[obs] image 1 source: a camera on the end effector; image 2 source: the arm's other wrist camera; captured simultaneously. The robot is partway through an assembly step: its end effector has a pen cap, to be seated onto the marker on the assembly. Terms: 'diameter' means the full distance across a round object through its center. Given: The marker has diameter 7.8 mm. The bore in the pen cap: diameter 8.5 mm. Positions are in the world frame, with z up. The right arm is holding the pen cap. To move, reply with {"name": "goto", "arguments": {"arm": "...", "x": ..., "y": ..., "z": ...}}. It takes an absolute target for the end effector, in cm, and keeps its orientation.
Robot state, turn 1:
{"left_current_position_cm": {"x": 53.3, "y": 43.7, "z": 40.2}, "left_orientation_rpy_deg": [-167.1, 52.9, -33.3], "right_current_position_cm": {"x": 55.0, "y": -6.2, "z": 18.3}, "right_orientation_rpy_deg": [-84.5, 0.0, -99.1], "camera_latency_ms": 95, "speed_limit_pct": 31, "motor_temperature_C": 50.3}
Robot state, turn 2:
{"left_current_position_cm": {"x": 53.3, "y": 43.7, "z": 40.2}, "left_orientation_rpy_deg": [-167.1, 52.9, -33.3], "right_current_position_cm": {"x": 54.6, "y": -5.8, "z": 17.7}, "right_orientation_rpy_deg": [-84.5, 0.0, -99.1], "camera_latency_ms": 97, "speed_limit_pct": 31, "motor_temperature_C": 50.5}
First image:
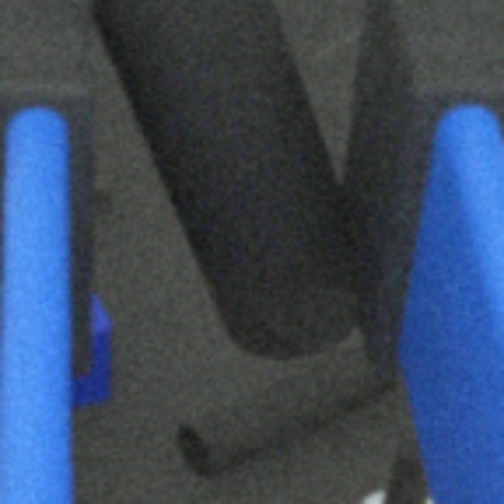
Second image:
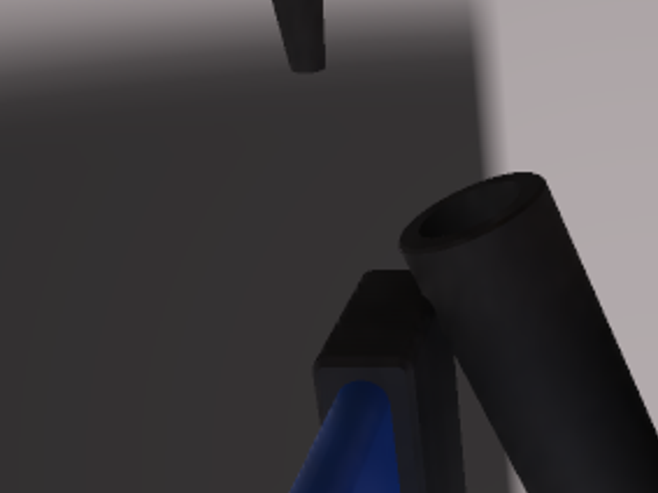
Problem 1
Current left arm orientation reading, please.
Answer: [-167.1, 52.9, -33.3]
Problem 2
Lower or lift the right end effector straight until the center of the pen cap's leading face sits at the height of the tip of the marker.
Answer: {"name": "goto", "arguments": {"arm": "right", "x": 54.6, "y": -5.8, "z": 16.5}}
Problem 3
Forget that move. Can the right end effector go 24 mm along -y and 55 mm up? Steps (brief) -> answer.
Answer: Now at {"x": 54.6, "y": -5.8, "z": 17.7}
Move by {"x": 0.0, "y": -2.4, "z": 5.5}
x: 54.6 + 0.0 = 54.6
y: -5.8 - 2.4 = -8.2
z: 17.7 + 5.5 = 23.2
Answer: {"name": "goto", "arguments": {"arm": "right", "x": 54.6, "y": -8.2, "z": 23.2}}
